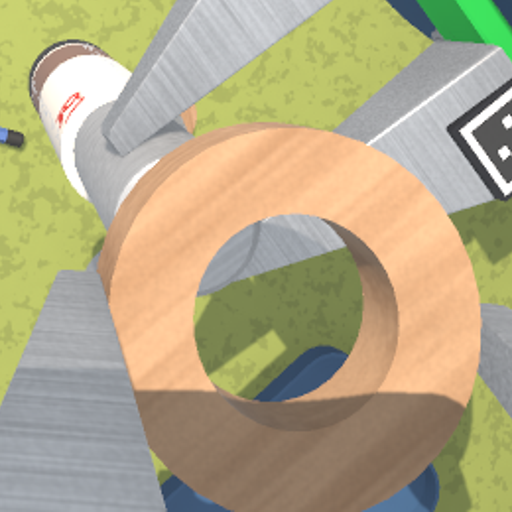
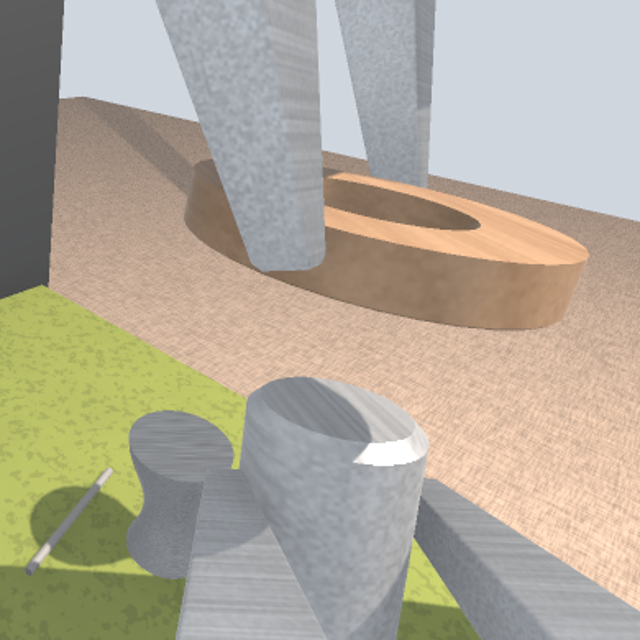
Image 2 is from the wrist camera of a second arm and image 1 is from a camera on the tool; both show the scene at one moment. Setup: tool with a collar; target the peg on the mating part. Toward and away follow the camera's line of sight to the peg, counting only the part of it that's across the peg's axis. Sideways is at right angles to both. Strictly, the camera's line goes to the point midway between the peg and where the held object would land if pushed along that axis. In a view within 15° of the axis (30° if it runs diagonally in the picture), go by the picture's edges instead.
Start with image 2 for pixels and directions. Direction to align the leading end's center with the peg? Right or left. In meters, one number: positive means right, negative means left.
+0.0004
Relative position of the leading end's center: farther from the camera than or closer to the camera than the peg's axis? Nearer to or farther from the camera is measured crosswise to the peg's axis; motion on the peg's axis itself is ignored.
closer
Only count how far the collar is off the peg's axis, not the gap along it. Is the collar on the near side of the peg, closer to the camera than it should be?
Yes
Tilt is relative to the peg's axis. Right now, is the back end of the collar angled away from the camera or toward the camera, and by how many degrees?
Toward the camera, 4 degrees
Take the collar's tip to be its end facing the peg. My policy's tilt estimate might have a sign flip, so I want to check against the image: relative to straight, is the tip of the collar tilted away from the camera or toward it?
The tip is tilted away from the camera.
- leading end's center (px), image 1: (268, 300)
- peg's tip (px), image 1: (190, 230)
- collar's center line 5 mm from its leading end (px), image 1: (286, 313)
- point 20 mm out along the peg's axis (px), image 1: (235, 285)
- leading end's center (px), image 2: (353, 251)
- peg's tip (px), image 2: (334, 406)
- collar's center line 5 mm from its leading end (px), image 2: (363, 217)
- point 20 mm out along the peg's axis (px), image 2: (352, 277)
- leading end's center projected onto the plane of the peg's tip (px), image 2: (330, 413)
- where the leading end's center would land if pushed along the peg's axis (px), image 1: (208, 230)
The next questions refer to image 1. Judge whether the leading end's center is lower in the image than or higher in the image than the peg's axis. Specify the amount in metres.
0.0000 m
